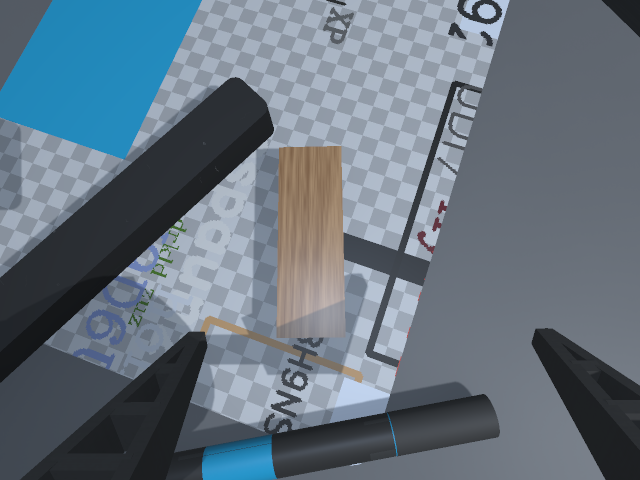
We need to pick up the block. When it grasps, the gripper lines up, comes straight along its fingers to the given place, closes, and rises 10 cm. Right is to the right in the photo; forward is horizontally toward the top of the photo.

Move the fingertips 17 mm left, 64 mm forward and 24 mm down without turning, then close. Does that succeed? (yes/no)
no

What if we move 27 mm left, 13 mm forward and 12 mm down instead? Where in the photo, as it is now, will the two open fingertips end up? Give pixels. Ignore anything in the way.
[139, 298] and [425, 294]

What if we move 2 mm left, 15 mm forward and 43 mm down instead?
[237, 297] and [471, 295]

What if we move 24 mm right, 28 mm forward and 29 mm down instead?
[297, 259] and [550, 256]

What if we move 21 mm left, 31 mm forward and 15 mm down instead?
[164, 244] and [436, 240]
